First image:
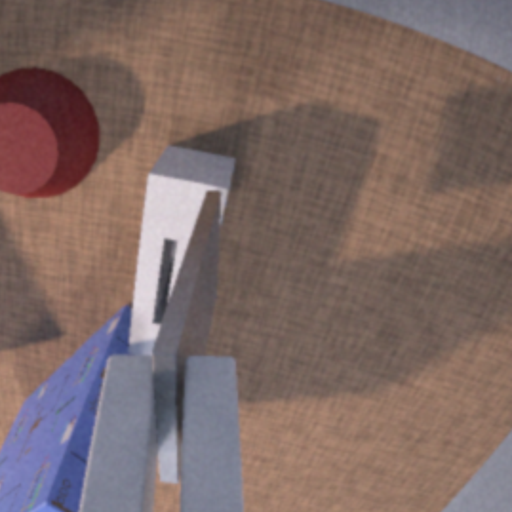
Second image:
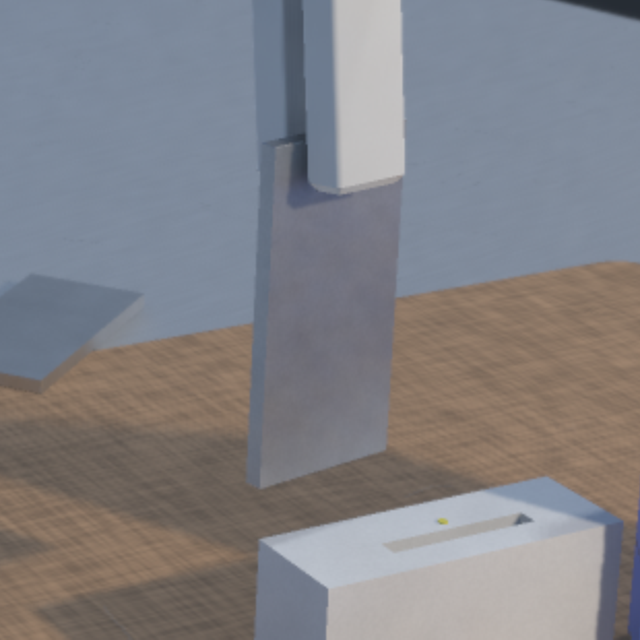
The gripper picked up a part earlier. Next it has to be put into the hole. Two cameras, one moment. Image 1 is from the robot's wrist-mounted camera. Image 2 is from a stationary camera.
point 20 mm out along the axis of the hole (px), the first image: x=151, y=319
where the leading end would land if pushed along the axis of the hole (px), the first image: x=217, y=225
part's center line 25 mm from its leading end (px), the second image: x=323, y=347
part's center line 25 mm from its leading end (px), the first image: x=200, y=292
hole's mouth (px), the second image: x=458, y=532
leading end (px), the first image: x=212, y=245
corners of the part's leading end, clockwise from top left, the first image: x=206, y=189, x=221, y=190, x=217, y=295, x=204, y=294
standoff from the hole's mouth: 13.3 mm
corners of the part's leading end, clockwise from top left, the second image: x=246, y=483, x=372, y=444, x=386, y=450, x=259, y=490
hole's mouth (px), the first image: x=164, y=284
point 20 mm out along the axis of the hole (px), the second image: x=465, y=438
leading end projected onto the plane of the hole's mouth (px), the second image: x=313, y=529
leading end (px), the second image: x=317, y=466
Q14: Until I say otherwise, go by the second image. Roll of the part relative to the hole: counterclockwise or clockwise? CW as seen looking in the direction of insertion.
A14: counterclockwise
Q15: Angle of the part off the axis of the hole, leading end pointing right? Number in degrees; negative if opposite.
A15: 0
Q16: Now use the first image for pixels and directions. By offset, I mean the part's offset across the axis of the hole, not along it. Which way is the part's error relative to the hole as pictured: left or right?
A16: Right
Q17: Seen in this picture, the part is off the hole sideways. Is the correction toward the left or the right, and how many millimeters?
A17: Toward the left, 10.2 mm
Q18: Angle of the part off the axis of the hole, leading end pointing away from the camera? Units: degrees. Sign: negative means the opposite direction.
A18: 0
